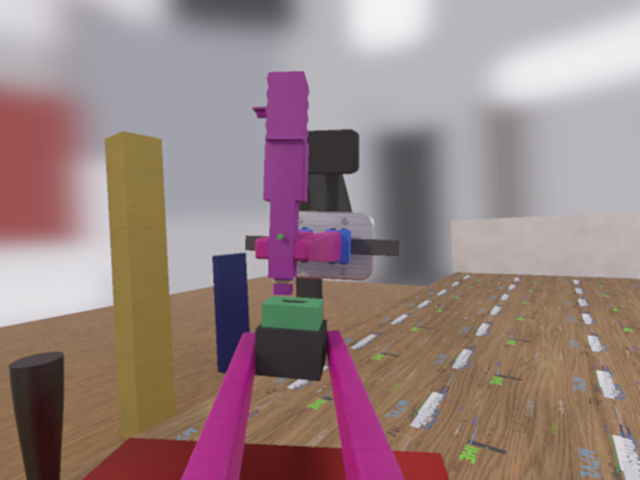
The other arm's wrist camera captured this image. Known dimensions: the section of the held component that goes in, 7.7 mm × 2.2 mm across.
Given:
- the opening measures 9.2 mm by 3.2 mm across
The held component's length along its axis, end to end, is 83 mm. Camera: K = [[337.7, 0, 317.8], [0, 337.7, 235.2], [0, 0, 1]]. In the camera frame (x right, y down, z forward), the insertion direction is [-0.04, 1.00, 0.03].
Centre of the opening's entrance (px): (294, 301)
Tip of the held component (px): (282, 294)
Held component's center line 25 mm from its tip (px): (284, 228)
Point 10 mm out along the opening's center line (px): (295, 273)
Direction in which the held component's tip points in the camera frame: [-0.03, 1.00, -0.01]

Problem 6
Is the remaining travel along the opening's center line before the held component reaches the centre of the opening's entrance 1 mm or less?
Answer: Yes
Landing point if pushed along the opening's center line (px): (282, 295)

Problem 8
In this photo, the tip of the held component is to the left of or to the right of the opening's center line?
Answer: Left

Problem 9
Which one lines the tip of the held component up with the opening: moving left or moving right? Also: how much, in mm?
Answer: 4 mm right

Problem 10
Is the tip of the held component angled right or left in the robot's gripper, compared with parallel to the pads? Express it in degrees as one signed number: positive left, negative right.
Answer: 0

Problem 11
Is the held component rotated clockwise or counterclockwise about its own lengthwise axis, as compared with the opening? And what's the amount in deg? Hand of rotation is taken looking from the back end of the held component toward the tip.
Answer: 0 degrees

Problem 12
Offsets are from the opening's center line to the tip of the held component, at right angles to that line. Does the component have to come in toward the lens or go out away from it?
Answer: in

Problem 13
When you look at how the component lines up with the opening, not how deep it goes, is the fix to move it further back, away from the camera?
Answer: No
